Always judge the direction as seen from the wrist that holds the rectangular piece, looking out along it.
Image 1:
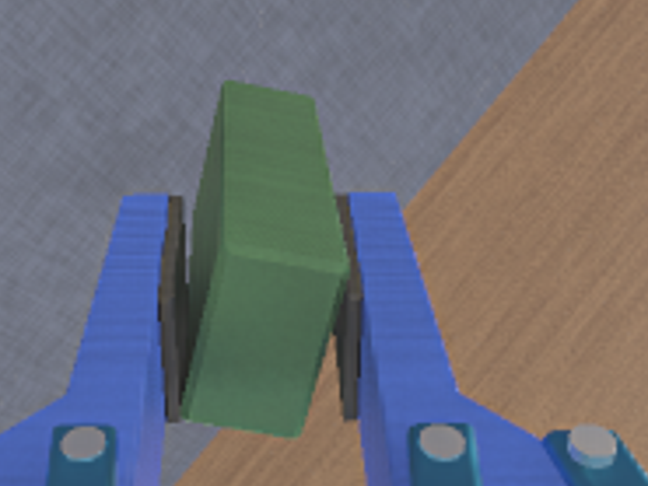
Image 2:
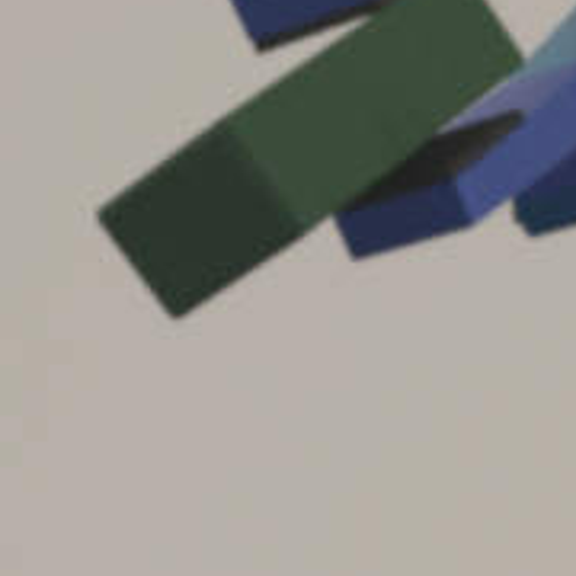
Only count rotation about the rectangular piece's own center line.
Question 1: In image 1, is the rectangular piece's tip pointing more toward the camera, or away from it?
Away

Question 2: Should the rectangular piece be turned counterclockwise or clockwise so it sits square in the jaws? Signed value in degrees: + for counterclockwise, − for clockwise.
13

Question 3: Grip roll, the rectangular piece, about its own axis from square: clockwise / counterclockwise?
Clockwise
